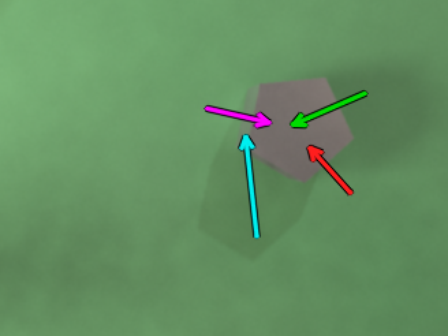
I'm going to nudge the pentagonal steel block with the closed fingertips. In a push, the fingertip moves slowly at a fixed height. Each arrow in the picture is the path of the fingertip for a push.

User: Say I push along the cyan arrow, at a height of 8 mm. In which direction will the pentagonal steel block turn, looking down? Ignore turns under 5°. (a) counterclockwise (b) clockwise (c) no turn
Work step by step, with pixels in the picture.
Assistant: The push goes from [256, 236] to [245, 136].
In the picture, it goes mostly up.
The center of mass is at [289, 126].
The push's line passes left of the center of mass.
Pushing up, left of the center of mass, turns it clockwise.
Answer: b
